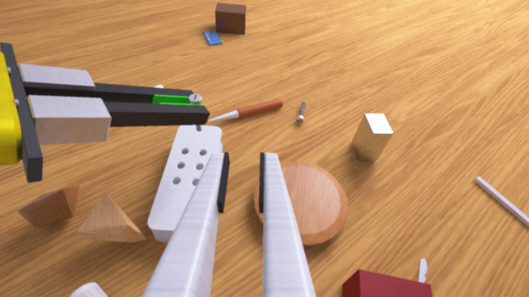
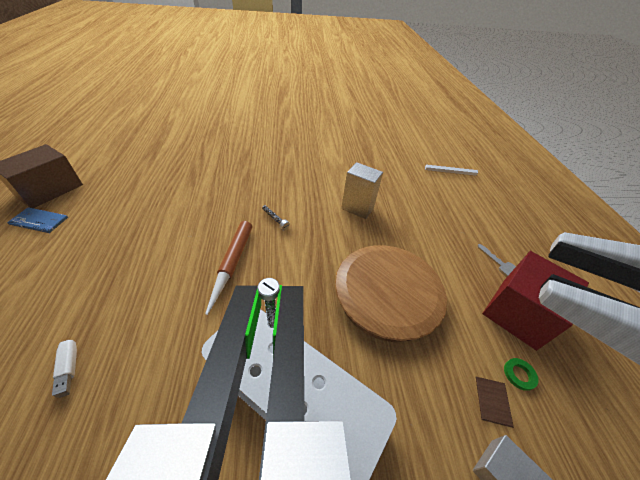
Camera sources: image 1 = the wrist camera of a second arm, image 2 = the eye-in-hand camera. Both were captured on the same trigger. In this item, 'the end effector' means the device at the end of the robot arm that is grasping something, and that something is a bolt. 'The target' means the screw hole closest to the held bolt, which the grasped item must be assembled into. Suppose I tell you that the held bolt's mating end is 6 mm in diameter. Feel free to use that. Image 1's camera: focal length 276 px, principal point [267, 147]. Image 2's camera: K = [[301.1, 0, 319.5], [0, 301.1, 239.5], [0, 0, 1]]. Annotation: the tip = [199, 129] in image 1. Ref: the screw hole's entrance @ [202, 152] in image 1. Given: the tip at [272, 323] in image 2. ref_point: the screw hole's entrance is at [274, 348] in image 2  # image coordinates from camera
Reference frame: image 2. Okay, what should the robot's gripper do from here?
It's lined up and straight, so slide it straight in.
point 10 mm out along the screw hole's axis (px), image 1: [201, 146]
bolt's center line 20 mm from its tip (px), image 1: [197, 114]
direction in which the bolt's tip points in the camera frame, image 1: [-0.09, 0.65, 0.75]
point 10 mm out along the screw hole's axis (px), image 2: [274, 342]
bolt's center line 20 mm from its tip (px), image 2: [270, 307]
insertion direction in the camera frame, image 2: [-0.07, 0.68, 0.73]
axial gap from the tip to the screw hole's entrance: 3.59 cm
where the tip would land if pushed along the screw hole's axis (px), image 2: [274, 348]
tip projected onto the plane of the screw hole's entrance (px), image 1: [202, 152]
